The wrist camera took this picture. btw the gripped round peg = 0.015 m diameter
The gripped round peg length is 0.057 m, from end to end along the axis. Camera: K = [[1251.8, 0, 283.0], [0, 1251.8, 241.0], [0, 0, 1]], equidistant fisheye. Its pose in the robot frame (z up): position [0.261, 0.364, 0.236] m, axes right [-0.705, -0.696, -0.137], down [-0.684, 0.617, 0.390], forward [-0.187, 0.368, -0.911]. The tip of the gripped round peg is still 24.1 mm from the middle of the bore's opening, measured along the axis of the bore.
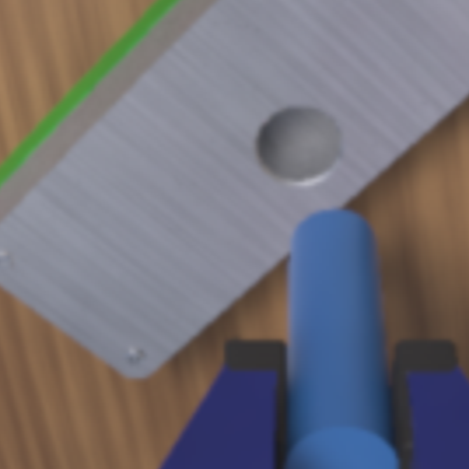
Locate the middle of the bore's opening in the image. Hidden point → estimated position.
(299, 146)
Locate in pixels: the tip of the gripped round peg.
(333, 247)
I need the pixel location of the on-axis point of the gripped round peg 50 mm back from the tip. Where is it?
(340, 436)
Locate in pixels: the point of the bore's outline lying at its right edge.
(340, 143)
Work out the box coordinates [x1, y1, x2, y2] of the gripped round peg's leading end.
[290, 209, 377, 283]
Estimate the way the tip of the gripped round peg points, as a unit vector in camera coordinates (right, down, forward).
[0.02, -0.51, 0.86]
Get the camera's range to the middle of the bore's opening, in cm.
23.0 cm
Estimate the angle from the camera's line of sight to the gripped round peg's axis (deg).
31 deg
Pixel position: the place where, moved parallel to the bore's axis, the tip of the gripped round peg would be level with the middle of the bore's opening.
(326, 178)
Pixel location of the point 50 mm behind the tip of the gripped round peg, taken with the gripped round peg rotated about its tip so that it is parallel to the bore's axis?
(352, 441)
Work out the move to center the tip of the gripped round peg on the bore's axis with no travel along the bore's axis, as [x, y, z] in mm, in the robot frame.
[8.3, -1.2, 1.8]
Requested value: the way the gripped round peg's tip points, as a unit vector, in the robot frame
[0.18, -0.01, -0.98]
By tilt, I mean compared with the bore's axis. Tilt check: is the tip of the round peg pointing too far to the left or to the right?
right
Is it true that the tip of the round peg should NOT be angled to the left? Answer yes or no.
no
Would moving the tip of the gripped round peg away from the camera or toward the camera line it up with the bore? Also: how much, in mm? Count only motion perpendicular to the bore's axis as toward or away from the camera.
toward, 7.2 mm
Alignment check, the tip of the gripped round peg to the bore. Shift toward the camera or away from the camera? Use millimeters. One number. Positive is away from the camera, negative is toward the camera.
-7.2
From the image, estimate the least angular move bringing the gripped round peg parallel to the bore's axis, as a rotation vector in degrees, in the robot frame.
[1, -2, 0]
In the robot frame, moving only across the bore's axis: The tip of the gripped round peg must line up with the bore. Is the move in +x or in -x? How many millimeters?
+x, 8.3 mm
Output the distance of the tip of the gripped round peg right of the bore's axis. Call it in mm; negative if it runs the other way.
4.6
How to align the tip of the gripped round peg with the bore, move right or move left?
left
